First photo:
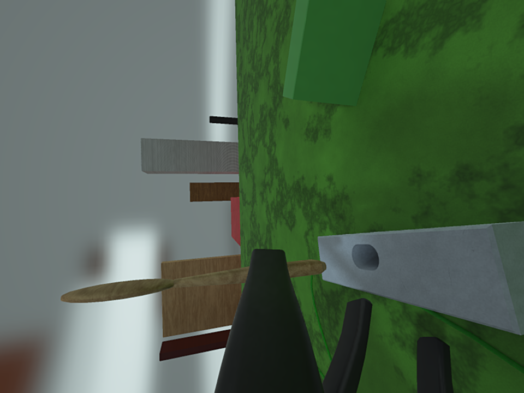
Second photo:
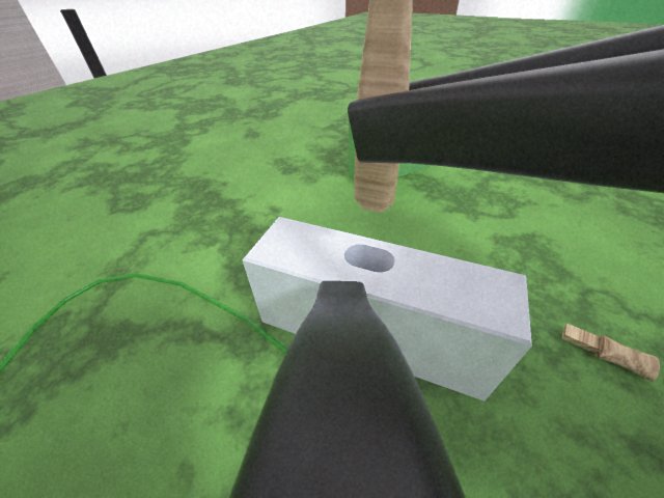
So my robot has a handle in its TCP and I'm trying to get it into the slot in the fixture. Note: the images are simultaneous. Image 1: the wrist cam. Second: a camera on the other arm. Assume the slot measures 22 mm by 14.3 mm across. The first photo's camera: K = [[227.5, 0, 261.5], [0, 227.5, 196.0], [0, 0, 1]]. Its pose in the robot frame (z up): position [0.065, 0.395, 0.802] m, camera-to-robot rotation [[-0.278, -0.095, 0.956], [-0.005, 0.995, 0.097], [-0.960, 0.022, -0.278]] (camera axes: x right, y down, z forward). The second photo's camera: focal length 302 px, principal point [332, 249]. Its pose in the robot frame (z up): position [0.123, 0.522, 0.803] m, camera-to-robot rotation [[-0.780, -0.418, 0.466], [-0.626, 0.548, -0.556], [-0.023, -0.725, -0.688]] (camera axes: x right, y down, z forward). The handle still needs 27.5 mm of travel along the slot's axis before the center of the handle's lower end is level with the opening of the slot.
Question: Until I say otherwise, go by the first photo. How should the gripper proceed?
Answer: It's lined up and straight, so push it straight in.
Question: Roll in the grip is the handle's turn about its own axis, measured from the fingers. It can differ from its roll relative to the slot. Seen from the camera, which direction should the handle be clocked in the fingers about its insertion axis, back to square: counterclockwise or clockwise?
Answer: clockwise
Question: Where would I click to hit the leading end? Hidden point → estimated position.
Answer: [322, 265]
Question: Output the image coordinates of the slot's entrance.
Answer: [364, 256]
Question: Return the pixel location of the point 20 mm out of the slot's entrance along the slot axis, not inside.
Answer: [333, 260]
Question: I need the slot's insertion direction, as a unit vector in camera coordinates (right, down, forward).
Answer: [0.96, -0.02, 0.28]
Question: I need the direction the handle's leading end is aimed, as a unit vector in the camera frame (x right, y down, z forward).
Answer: [0.96, -0.02, 0.28]
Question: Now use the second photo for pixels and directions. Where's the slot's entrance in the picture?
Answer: [369, 257]
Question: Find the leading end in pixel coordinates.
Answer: [373, 207]
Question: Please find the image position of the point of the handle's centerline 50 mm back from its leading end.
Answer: [387, 42]
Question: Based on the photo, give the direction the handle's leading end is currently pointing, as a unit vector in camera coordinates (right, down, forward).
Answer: [0.02, 0.72, 0.69]
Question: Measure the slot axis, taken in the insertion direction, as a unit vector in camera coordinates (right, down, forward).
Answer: [0.02, 0.72, 0.69]
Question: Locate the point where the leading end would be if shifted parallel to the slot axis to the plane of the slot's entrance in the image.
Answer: [368, 260]
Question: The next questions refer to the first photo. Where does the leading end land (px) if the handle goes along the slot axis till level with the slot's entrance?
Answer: [365, 260]
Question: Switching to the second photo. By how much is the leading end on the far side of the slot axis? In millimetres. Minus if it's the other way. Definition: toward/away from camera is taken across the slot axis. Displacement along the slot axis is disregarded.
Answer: -1.9
